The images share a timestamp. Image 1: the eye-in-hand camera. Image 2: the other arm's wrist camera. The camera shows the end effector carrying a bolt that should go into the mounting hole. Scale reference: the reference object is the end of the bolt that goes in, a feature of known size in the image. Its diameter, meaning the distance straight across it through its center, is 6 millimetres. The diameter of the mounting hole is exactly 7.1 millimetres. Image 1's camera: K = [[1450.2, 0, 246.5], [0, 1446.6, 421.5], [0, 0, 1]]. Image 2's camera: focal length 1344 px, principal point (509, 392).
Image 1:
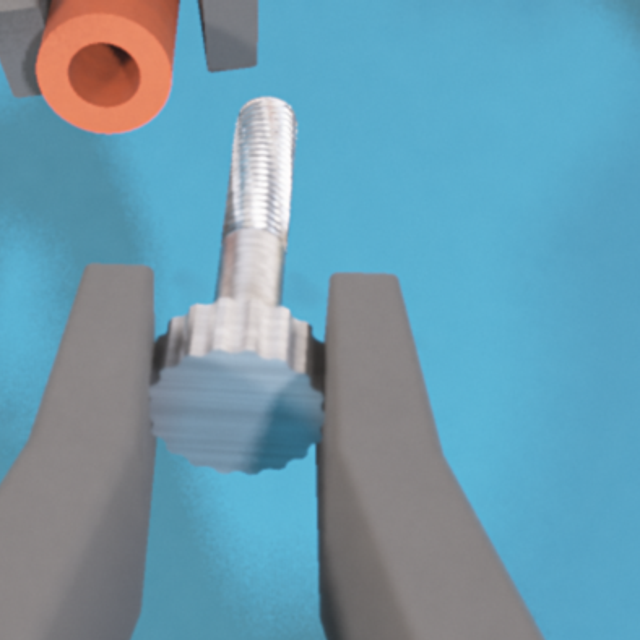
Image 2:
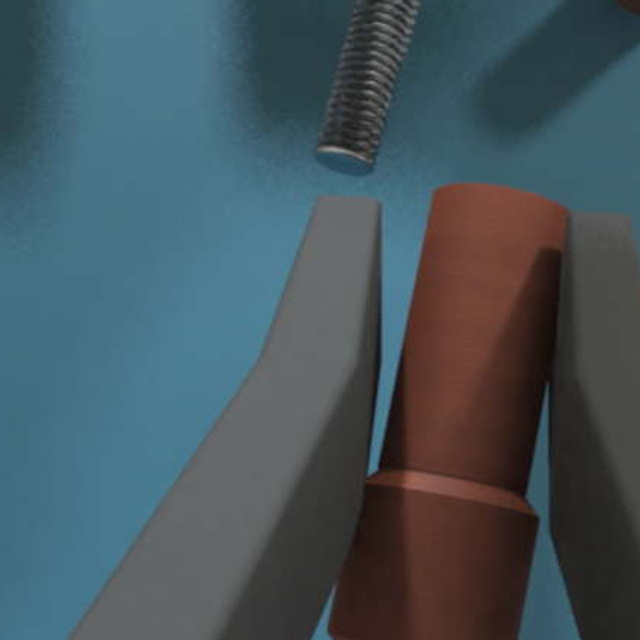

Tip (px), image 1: (267, 121)
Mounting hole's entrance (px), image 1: (104, 75)
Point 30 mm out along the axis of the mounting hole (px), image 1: (71, 262)
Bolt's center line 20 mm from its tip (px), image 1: (253, 253)
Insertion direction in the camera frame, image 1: [0.02, -0.69, 0.73]
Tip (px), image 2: (342, 164)
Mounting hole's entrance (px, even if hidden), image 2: (504, 208)
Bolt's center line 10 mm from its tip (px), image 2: (370, 66)
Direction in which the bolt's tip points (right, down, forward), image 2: [-0.24, 0.95, -0.20]
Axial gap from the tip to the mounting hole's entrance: 2.6 mm
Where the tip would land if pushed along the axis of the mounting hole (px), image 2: (337, 191)
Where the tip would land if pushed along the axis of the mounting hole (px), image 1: (267, 106)
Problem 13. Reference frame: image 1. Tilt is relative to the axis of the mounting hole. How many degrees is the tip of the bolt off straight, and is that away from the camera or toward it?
3.5°, toward the camera
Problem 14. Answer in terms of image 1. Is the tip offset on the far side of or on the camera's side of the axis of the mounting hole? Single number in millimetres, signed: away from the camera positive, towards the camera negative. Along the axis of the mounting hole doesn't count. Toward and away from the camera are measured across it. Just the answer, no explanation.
1.6
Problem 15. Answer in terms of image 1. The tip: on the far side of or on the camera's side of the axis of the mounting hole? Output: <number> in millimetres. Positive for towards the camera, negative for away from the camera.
-1.6
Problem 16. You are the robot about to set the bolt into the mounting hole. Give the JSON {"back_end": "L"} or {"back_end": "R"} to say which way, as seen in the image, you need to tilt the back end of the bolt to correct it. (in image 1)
{"back_end": "R"}
